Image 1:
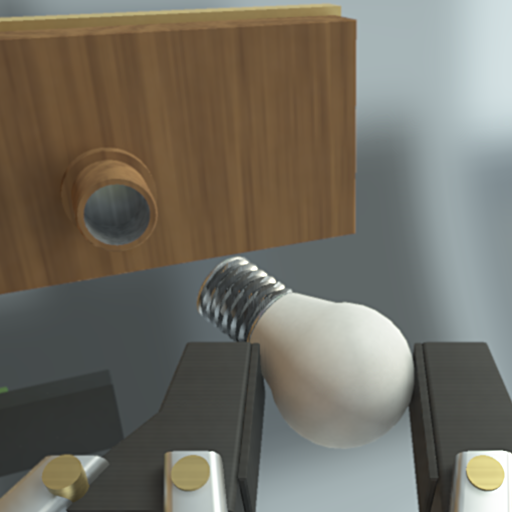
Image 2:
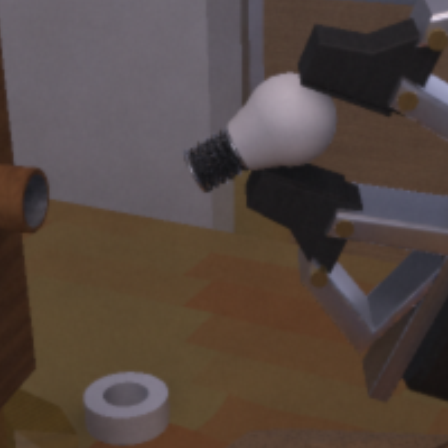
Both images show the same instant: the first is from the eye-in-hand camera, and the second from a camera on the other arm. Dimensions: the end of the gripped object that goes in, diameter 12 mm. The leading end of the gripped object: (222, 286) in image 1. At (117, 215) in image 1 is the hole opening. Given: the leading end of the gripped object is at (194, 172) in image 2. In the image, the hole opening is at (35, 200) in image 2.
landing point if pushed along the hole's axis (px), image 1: (172, 204)

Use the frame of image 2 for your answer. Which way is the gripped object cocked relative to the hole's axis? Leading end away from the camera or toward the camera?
toward

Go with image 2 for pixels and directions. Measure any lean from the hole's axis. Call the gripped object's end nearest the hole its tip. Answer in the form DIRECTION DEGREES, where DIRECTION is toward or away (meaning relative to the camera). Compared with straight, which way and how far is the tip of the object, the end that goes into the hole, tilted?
toward 5
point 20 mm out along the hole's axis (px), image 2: (110, 208)
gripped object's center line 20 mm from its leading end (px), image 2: (269, 131)
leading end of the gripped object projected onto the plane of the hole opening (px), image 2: (30, 157)

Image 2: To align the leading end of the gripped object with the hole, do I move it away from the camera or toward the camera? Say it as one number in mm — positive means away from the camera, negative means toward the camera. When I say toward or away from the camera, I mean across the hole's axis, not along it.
5.2

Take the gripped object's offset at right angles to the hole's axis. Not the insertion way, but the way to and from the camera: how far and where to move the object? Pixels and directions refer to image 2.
5.2 mm farther from the camera
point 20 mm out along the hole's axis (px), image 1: (130, 251)

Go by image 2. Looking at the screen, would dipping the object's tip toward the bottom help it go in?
No

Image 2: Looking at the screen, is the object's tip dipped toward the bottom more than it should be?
Yes

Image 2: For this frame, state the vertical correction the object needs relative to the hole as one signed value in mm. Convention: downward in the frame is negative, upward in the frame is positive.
-10.4 mm

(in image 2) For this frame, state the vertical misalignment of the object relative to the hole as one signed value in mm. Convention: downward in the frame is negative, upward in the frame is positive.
+10.4 mm
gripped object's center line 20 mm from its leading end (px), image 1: (314, 354)

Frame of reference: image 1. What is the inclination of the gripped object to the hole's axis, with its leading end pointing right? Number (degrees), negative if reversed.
-22
